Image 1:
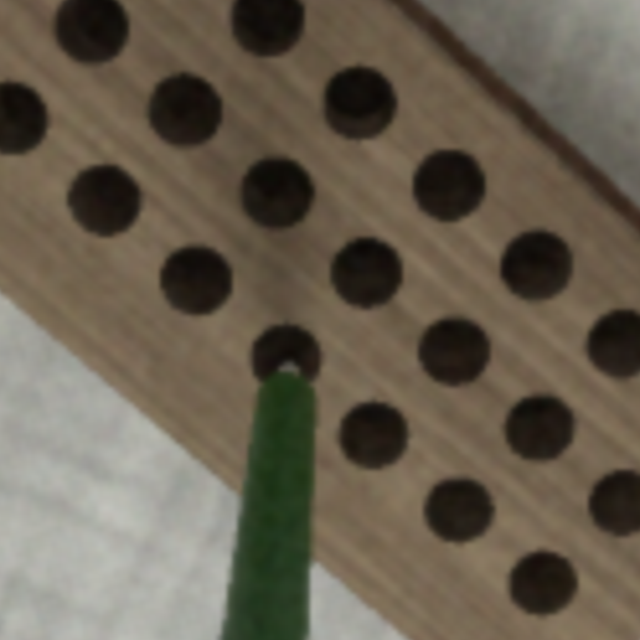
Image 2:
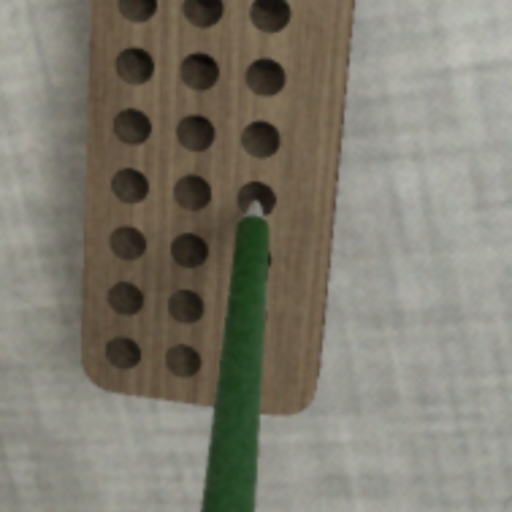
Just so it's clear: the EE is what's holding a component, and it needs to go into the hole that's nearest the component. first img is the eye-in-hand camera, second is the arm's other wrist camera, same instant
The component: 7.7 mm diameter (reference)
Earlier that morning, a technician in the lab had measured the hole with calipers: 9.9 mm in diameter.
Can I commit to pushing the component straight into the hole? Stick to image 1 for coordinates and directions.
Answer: Yes. It's lined up and straight, so guide it straight in.
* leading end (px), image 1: x=290, y=362
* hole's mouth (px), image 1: x=285, y=358
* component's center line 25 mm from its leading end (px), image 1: x=284, y=417
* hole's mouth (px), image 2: x=256, y=199
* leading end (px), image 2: x=256, y=197
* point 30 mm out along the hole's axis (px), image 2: x=251, y=257
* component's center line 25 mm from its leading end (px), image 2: x=252, y=244
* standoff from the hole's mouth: 0.02 cm
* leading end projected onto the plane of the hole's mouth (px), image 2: x=256, y=197
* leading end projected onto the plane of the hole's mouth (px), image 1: x=290, y=361
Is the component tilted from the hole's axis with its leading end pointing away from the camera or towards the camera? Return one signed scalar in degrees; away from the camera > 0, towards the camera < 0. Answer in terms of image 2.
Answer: 0
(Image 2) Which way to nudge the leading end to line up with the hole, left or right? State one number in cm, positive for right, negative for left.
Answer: 0.01
